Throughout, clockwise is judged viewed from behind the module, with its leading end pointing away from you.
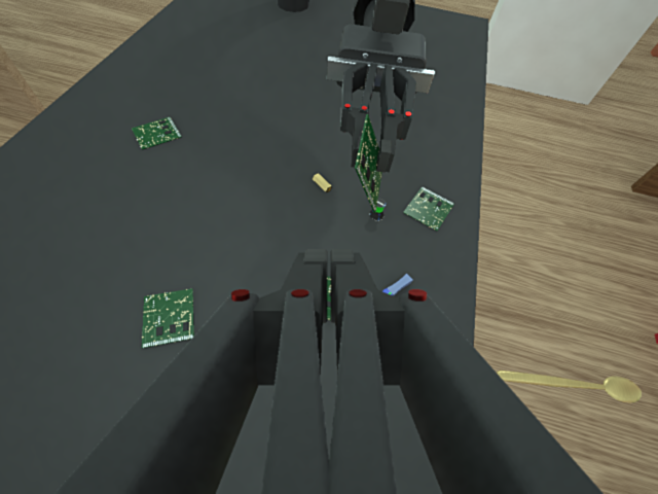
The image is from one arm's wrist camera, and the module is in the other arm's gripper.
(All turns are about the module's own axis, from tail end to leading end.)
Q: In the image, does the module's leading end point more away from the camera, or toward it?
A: Toward

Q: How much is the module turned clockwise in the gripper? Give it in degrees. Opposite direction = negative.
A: 25.3
